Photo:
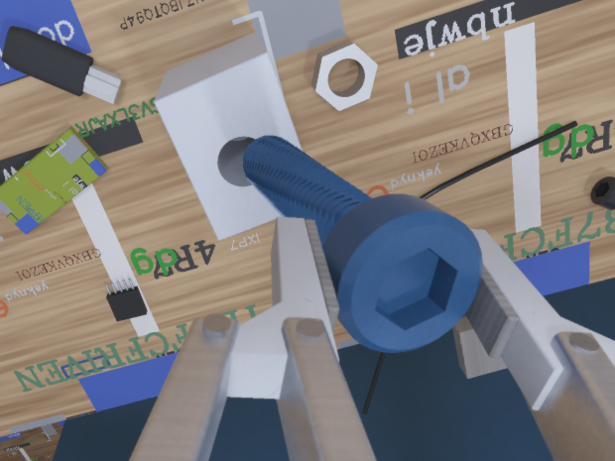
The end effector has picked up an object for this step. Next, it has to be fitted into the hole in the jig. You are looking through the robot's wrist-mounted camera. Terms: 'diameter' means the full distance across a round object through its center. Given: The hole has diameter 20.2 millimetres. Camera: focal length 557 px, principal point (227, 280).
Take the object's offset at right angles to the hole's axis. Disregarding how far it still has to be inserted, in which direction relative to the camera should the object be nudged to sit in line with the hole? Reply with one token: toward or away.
away
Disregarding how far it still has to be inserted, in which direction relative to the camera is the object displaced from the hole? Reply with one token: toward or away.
toward
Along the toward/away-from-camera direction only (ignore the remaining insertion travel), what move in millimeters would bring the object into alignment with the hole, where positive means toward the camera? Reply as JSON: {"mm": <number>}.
{"mm": -2.5}
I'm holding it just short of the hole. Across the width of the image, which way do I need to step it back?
To the left.
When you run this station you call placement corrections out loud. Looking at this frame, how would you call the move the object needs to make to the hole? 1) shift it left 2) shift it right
1
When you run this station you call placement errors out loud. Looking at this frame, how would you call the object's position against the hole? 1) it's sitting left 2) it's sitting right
2
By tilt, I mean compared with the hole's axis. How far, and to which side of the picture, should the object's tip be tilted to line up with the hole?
11° to the right
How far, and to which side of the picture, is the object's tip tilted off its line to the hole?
11° to the left
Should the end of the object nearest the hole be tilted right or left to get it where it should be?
right
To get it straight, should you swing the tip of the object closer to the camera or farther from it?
closer
